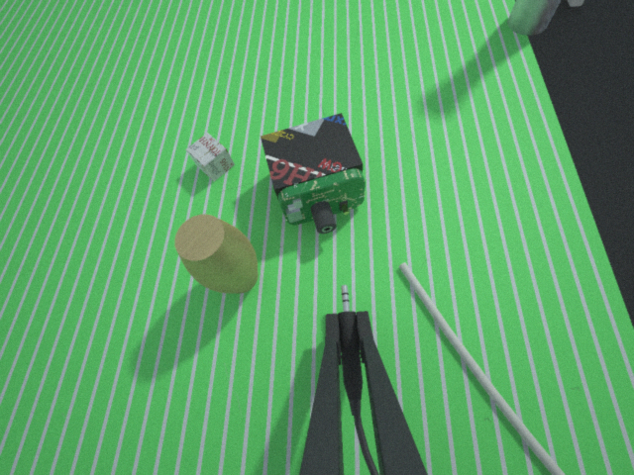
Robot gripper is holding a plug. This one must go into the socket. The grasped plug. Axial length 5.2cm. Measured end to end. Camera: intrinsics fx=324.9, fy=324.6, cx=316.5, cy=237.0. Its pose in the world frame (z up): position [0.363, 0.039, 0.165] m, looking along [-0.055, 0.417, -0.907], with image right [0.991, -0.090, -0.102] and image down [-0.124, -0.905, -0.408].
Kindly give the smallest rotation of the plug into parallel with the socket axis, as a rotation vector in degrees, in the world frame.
[0, 0, 12]
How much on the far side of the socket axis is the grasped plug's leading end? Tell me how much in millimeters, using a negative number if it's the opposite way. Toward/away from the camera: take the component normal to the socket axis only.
-1.4
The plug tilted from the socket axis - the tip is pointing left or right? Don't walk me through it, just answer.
right
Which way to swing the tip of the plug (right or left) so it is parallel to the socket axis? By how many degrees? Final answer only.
left, 12°
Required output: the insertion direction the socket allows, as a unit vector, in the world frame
[-0.18, 0.98, 0.00]
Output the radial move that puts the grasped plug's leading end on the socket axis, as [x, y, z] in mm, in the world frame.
[0.7, 0.1, -1.4]
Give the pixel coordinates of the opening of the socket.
(327, 229)
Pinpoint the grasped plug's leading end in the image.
(344, 285)
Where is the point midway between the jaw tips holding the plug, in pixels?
(347, 323)
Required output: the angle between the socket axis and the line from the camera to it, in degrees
64°
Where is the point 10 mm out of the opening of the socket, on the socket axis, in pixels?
(332, 244)
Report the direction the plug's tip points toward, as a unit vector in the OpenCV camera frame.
[-0.06, -0.91, 0.41]
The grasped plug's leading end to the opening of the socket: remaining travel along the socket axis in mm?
33.9 mm
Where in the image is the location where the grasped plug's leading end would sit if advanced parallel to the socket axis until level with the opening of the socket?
(325, 228)
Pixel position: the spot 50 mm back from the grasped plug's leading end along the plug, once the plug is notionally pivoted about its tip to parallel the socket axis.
(377, 389)
